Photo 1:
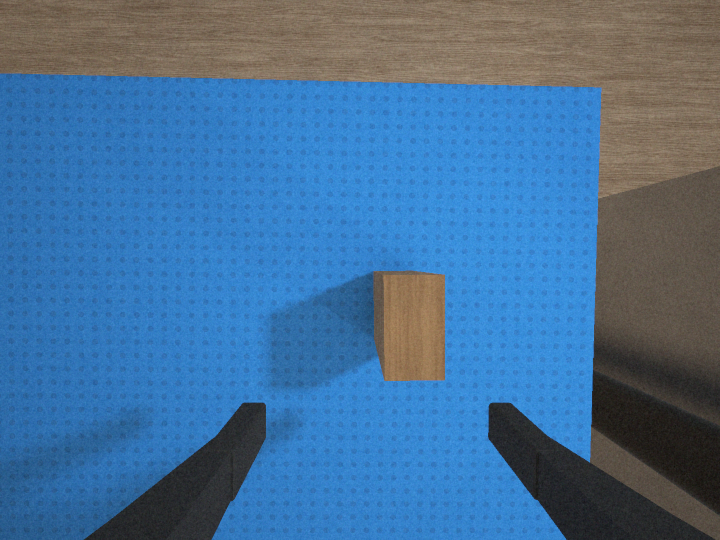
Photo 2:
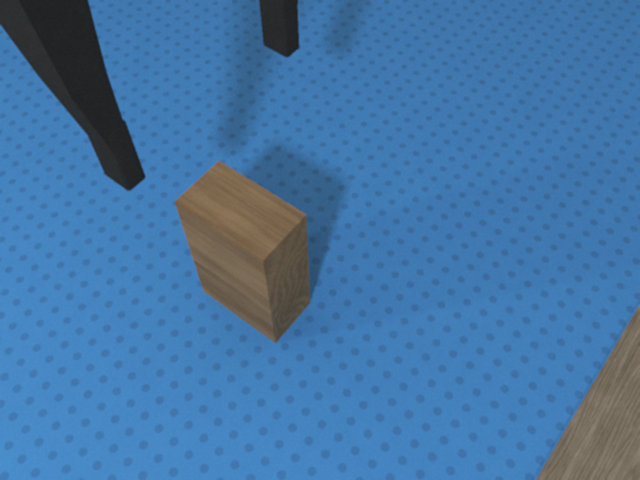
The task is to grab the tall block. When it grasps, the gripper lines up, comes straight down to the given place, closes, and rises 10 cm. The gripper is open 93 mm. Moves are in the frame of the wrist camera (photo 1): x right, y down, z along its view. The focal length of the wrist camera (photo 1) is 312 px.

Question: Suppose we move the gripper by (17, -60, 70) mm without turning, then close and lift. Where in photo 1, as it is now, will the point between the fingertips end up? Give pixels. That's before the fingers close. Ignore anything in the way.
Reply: (397, 275)

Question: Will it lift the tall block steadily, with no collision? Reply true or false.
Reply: true

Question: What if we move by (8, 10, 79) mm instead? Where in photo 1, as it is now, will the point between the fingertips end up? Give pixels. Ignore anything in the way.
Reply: (383, 378)

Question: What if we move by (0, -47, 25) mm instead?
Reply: (374, 302)
